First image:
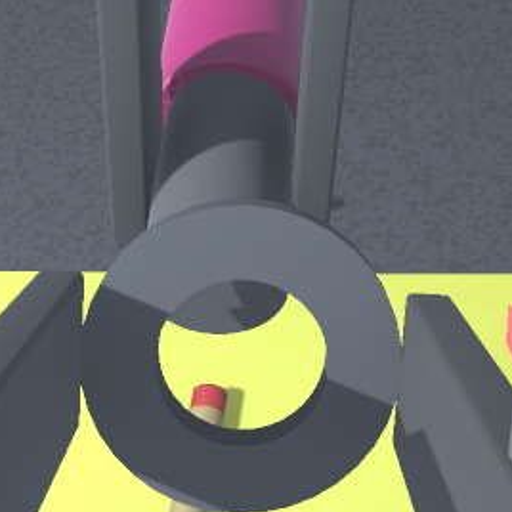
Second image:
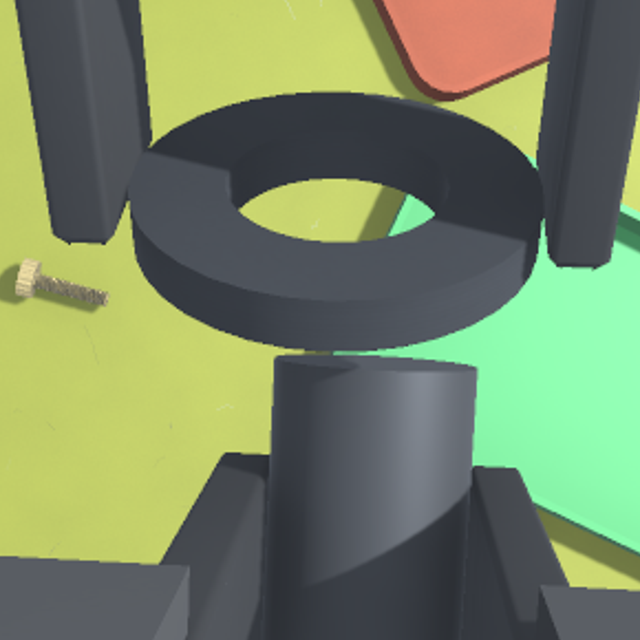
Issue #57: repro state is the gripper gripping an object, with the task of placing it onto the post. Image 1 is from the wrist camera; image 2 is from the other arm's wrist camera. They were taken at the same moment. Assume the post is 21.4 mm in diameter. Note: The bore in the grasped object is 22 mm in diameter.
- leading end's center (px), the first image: x=242, y=350
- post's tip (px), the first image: x=214, y=285
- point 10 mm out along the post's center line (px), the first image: x=208, y=340
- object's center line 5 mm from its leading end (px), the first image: x=241, y=362
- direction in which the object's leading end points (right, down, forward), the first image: [-0.03, -0.20, 0.98]
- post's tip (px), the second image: x=376, y=362
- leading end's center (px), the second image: x=337, y=232
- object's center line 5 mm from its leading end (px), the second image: x=337, y=189
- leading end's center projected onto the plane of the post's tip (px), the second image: x=330, y=361
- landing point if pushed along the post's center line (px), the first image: x=247, y=277

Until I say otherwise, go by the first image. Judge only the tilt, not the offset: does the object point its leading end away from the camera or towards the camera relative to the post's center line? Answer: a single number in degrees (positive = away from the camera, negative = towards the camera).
34

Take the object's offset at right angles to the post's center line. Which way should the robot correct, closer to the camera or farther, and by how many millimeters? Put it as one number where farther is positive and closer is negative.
+2 mm
